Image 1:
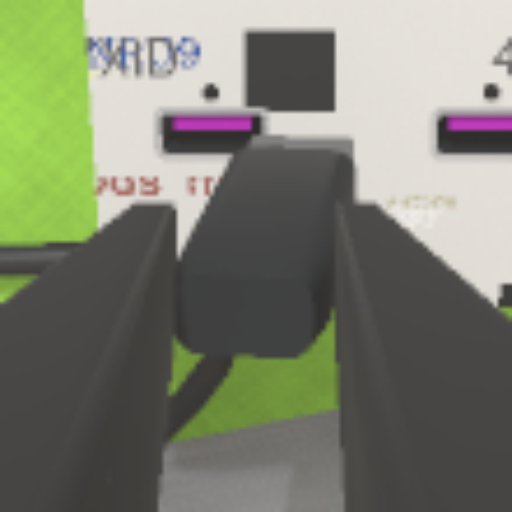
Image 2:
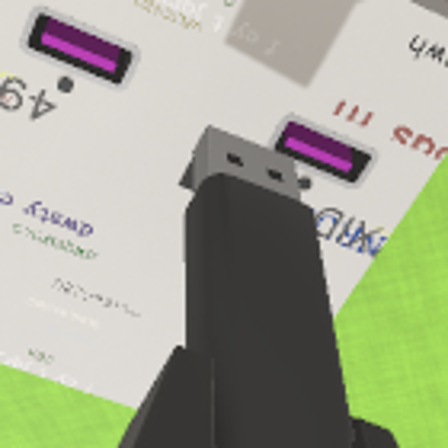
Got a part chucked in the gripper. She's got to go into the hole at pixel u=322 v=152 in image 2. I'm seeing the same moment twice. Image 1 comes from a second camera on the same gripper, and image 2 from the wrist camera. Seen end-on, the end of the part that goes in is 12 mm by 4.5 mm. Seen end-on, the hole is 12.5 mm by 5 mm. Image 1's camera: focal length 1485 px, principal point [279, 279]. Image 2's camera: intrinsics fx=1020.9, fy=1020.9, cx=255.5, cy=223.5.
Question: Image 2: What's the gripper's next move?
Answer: Swing the part's tail end 3° left and 4° to the near side, pivoting on its tip. Move the part 0.010 m right and 0.006 m to the far side. Then guide it straight in.
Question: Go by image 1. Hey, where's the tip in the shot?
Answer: [303, 154]
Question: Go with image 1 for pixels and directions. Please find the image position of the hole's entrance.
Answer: [212, 133]
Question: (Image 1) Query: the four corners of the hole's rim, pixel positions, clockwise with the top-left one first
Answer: [160, 114], [262, 114], [263, 153], [162, 153]
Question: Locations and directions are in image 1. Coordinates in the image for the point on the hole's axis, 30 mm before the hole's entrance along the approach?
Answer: [187, 219]
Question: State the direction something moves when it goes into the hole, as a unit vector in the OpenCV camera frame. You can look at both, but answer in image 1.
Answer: [0.05, -0.39, 0.92]
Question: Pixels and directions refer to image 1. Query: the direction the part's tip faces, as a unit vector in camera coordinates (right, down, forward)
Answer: [0.12, -0.36, 0.93]
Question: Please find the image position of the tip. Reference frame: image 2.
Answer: [243, 154]
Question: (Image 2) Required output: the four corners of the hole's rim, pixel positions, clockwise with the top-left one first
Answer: [289, 119], [373, 155], [354, 184], [271, 149]
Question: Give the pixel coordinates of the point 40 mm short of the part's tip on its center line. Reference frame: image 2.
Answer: [267, 398]
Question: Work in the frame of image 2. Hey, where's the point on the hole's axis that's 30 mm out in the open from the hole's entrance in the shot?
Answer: [341, 292]
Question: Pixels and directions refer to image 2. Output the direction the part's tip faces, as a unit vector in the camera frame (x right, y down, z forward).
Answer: [-0.06, -0.61, 0.79]
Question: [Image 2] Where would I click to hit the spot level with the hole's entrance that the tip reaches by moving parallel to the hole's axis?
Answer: [243, 120]
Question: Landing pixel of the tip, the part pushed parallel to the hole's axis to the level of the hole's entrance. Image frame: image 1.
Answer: [305, 132]
